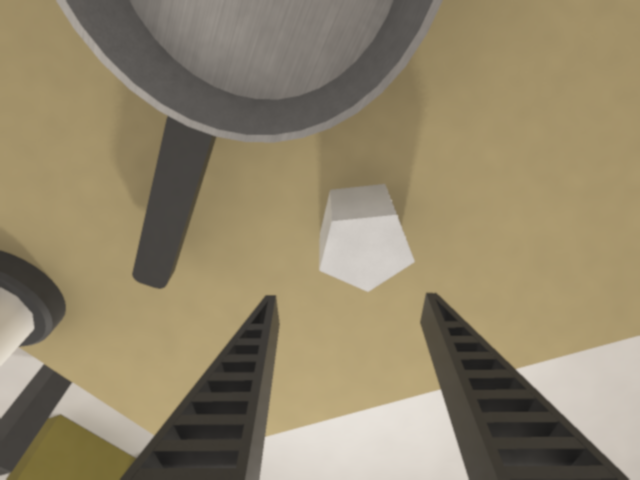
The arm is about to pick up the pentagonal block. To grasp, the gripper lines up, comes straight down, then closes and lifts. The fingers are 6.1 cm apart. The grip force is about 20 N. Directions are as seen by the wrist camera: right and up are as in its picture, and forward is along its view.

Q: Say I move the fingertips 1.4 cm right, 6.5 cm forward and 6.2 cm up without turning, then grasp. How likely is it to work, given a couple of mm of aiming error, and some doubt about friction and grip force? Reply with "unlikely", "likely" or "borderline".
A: borderline

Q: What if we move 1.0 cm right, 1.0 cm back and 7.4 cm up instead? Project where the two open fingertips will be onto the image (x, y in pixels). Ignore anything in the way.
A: [300, 127] and [455, 124]

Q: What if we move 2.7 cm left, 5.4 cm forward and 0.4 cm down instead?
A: [243, 297] and [347, 295]
